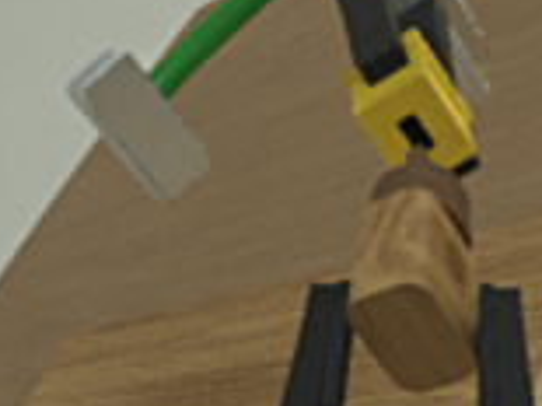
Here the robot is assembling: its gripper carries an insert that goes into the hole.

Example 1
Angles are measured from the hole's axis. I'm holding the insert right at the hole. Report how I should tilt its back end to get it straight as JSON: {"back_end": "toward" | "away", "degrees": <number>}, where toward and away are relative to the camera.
{"back_end": "toward", "degrees": 3}

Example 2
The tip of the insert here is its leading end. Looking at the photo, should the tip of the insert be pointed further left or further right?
It should be pointed further left.

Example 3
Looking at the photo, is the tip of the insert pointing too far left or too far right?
It's pointing too far right.

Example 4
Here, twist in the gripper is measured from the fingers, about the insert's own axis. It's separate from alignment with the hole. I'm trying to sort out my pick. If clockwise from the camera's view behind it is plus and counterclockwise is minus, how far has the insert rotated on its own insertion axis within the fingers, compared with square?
-27°

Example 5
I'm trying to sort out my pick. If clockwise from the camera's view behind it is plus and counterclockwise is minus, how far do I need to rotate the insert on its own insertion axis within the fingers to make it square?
27°

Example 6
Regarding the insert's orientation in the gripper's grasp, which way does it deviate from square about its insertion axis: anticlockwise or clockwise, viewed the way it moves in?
Anticlockwise
